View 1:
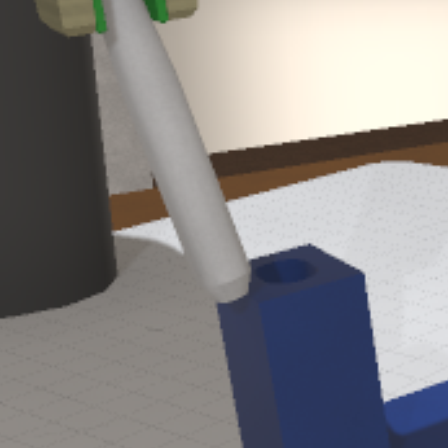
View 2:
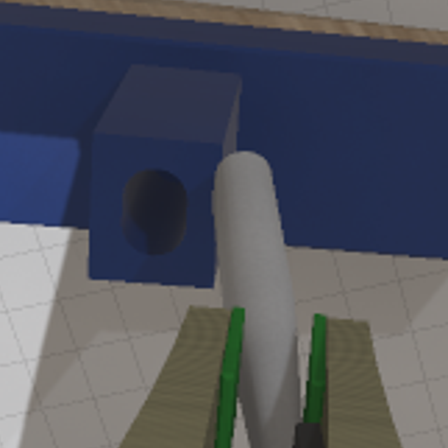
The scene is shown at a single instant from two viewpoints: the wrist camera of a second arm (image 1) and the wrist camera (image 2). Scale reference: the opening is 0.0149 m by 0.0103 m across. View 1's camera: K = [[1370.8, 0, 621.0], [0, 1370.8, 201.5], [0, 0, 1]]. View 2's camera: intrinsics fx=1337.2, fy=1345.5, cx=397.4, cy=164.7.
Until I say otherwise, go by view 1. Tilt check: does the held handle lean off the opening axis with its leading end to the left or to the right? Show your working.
Leading end at [231, 295]
50 mm back along its center line: [127, 27]
If it were straight, that would be at [181, 18]
The difference has a component of 56.2 px to the left
At about 6.21 px/mm, that's 56.2 / 6.21 = 9.0 mm
Its tail end leans asin(9.0 / 50) = 10° that way, so its leading end points to the right
=> right

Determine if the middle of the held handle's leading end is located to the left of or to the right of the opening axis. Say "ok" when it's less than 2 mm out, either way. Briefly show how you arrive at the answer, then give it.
Leading end at [231, 295], opening at [285, 271]
Gap along the axis ≈ 0.9 mm
Pushed straight in, it lands at [232, 300]
Its miss has a component of 57.9 px to the left
Scale that way ≈ 5.64 px/mm
Offset = 57.9 / 5.64 = 10.3 mm
=> left

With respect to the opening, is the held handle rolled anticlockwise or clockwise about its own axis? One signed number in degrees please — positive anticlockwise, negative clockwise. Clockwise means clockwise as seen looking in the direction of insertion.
-2

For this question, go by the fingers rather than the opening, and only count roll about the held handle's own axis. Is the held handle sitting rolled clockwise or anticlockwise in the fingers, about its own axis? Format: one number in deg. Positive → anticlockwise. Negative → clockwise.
-2

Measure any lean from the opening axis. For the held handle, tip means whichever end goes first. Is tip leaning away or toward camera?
toward

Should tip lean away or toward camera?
away

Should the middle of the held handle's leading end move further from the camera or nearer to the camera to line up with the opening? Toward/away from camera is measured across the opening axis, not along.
further

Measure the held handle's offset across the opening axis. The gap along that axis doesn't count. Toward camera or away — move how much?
11.4 mm away from the camera.
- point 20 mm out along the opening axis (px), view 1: [268, 169]
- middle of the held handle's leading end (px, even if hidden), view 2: [240, 177]
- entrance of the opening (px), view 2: [154, 212]
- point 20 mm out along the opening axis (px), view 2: [136, 261]
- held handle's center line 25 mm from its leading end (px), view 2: [251, 260]
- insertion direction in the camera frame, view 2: [-0.04, -0.32, 0.95]
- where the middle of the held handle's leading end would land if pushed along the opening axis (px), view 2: [240, 175]

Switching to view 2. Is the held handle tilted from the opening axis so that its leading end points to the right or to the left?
left

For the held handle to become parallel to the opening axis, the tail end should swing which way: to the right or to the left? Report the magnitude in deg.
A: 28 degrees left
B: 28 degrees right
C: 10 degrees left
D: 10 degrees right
C
